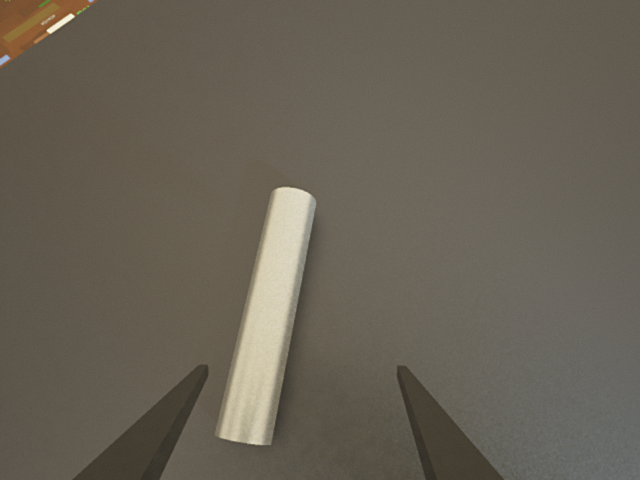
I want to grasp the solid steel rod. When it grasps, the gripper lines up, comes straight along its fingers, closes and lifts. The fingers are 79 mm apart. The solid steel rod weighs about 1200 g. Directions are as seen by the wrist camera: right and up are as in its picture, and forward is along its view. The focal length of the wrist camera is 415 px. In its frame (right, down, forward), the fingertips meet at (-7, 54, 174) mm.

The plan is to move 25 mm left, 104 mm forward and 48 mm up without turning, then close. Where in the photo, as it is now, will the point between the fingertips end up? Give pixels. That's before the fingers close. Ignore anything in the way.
(271, 250)

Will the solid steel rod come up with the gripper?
No
